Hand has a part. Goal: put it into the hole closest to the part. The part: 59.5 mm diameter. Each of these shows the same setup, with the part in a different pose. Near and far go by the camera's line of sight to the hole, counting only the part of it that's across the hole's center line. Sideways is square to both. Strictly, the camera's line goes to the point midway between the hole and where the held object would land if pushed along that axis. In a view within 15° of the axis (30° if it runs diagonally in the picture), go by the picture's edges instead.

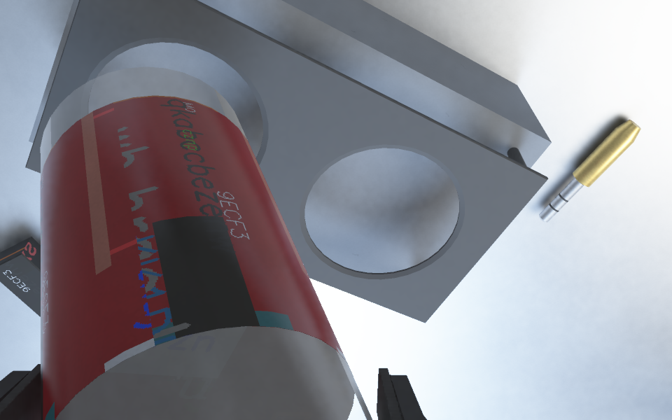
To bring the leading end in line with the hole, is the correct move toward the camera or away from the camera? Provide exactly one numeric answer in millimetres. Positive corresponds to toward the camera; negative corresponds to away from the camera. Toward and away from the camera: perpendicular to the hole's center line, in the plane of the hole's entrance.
-7.0
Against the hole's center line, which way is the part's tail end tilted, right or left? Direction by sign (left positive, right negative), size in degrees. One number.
-18

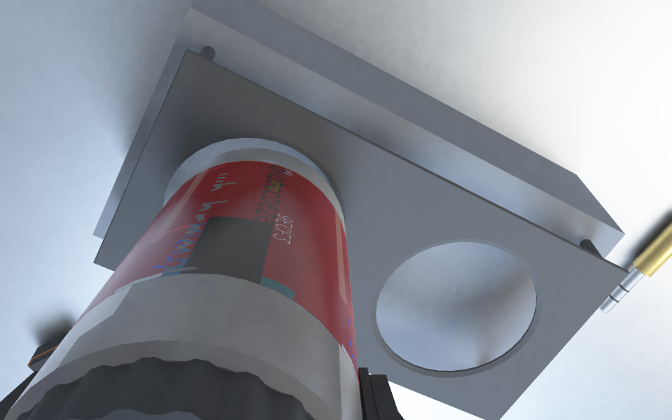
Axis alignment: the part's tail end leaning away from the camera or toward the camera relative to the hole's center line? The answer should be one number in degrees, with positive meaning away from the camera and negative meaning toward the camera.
-10
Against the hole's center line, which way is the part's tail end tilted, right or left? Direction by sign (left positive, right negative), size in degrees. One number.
2

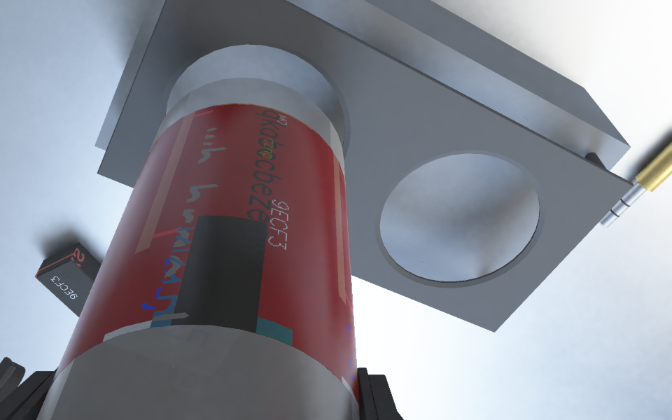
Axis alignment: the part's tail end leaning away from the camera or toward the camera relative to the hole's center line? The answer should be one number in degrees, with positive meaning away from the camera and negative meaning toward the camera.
0
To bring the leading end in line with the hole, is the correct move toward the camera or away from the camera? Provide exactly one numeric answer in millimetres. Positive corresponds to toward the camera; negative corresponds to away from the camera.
0.0
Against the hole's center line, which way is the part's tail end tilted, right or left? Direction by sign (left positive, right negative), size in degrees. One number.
0

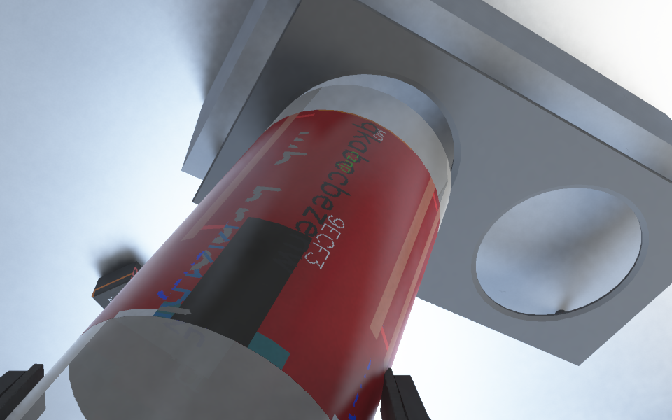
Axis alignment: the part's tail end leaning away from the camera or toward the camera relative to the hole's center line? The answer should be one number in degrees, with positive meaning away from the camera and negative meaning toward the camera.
-2
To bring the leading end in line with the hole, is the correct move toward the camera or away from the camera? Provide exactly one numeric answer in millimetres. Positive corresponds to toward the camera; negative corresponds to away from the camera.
-3.7
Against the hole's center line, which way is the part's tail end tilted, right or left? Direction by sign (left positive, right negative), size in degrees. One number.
20

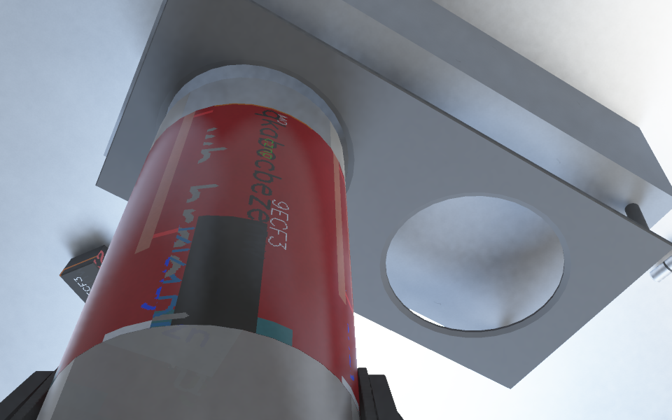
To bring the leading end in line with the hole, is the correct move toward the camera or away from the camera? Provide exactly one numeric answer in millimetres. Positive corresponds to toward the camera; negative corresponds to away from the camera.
-0.3
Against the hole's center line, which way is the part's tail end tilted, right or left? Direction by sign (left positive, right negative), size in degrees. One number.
-8

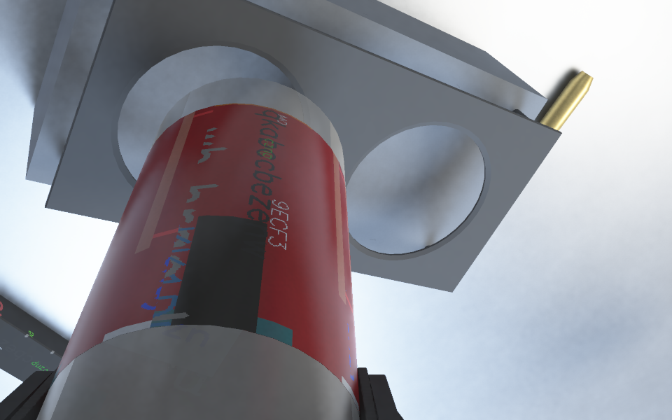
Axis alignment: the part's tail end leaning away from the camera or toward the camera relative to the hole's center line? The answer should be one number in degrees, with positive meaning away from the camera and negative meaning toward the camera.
-4
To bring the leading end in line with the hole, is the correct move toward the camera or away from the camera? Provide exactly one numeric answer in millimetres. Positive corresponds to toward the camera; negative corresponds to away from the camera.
3.9
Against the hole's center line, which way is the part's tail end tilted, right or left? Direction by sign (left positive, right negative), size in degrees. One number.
16

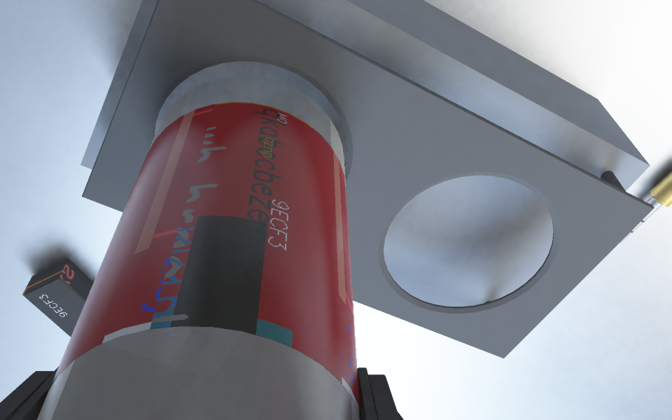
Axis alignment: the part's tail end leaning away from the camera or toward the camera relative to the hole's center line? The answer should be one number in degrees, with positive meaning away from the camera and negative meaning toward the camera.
0
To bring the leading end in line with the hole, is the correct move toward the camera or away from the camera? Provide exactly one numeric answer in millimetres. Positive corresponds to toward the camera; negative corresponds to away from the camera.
0.8
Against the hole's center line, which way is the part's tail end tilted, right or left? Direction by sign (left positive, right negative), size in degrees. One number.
0

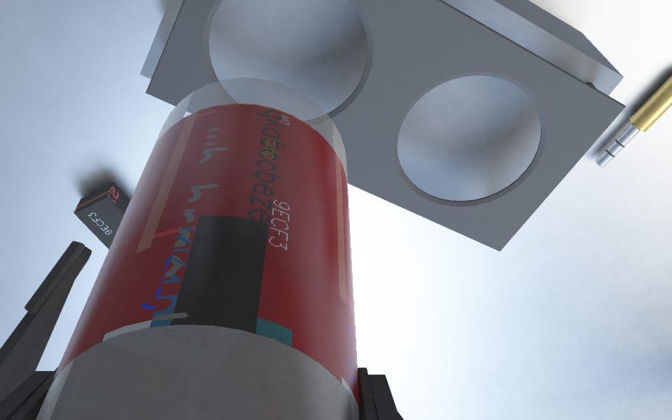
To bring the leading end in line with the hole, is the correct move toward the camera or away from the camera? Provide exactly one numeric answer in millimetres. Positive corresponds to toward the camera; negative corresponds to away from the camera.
13.2
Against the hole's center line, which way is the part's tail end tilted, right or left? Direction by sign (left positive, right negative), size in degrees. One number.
0
